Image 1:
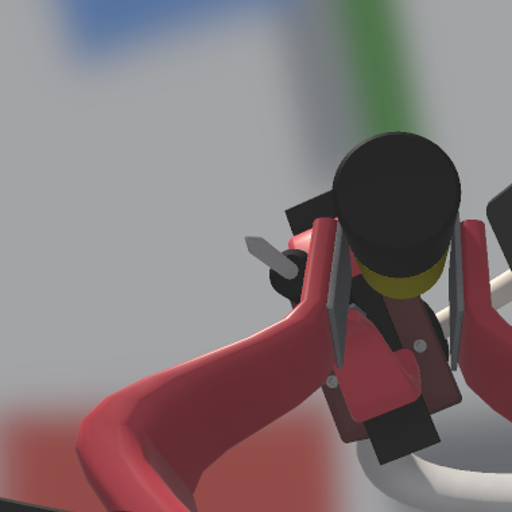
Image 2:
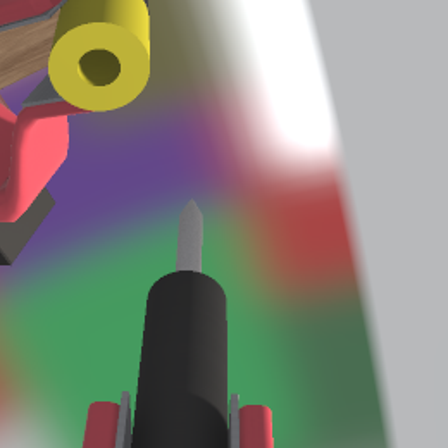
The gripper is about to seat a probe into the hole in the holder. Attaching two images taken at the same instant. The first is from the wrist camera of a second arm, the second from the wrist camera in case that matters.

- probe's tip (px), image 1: (246, 237)

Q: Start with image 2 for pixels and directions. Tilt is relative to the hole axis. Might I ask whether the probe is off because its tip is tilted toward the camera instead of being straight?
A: No

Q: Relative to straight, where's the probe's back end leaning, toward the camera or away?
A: It's leaning toward the camera.
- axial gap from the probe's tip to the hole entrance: 1.3 mm
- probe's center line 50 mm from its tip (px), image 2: (182, 384)
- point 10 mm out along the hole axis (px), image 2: (96, 94)
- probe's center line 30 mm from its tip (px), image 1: (290, 271)
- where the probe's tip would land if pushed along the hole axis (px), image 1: (244, 236)
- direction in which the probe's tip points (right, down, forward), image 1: [-0.13, -0.23, -0.97]

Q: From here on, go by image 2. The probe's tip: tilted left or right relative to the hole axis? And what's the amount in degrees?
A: right, 4.6°

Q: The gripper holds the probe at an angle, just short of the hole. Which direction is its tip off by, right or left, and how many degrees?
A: Right, 4.6 degrees
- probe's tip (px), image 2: (191, 200)
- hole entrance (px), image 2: (99, 67)

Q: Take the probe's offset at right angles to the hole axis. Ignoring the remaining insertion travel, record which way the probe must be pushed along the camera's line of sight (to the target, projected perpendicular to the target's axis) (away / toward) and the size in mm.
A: Toward, 27.3 mm

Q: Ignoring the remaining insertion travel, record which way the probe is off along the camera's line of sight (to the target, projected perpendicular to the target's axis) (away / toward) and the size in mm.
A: Away, 27.3 mm
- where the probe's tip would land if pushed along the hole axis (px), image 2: (191, 196)
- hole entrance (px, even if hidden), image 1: (401, 255)
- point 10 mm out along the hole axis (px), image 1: (402, 265)

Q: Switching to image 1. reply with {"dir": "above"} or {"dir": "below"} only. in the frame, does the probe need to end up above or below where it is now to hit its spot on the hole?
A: {"dir": "below"}

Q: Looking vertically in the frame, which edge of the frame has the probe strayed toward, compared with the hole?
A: The top edge

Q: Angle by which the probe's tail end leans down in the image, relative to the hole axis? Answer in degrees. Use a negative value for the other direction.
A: +2.3

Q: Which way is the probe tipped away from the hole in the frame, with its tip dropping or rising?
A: rising
